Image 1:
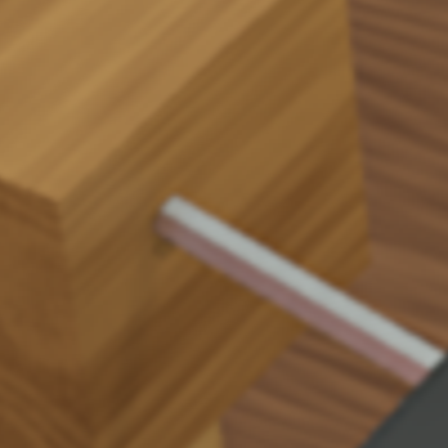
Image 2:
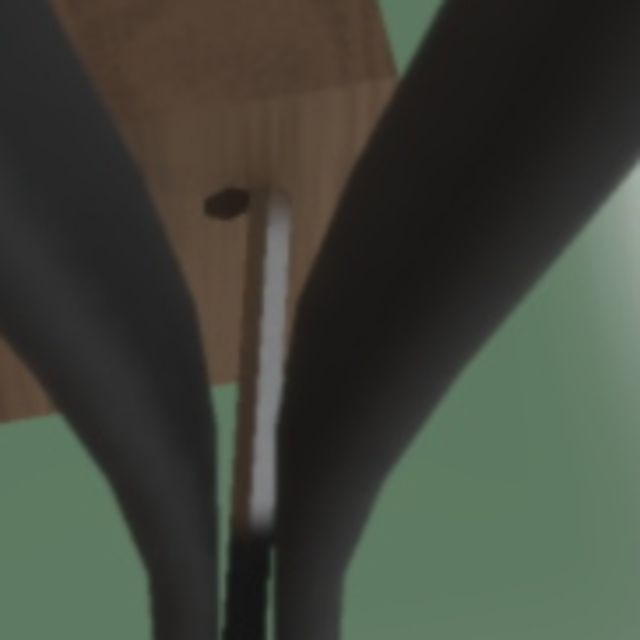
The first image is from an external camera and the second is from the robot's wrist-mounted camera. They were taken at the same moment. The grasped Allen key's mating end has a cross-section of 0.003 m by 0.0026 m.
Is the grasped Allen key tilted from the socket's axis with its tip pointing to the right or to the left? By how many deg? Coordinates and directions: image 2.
15 deg right
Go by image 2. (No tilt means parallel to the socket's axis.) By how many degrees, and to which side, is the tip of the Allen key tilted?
15° to the right
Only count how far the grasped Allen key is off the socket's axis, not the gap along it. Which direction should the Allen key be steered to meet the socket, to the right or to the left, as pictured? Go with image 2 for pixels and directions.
It should be steered to the left.
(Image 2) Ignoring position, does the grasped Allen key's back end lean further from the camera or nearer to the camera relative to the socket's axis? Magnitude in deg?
1 deg further
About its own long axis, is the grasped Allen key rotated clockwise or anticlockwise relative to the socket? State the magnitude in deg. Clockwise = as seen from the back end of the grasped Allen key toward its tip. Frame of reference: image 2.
0 deg
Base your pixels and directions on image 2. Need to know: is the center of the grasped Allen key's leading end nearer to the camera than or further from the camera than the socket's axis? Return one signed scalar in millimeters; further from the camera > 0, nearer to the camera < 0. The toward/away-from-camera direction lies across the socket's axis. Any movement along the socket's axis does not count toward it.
-0.3
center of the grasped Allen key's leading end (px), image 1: [163, 214]
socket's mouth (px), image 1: [168, 235]
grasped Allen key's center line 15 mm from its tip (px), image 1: [353, 326]
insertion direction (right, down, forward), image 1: [-0.84, -0.31, 0.44]
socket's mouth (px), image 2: [228, 204]
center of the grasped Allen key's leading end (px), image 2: [270, 196]
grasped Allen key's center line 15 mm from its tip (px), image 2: [258, 407]
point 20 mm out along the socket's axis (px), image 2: [292, 473]
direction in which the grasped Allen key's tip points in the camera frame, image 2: [0.05, -0.95, 0.31]
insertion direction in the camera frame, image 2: [-0.20, -0.91, 0.35]
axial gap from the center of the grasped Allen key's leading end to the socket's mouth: 0.4 mm
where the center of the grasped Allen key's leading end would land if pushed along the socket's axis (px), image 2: [269, 190]
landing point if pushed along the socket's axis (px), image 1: [158, 212]
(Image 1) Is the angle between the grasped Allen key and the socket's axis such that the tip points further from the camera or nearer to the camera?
nearer
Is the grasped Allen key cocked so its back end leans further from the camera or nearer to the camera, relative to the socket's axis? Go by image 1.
further
